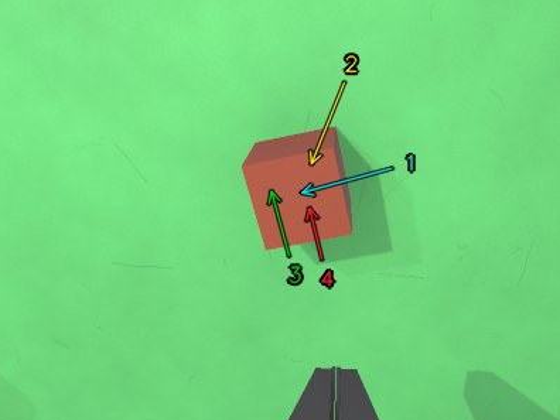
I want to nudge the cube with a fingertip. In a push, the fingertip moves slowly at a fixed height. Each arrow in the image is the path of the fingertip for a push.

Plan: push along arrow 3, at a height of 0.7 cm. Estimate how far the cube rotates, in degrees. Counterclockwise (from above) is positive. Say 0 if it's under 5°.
-29
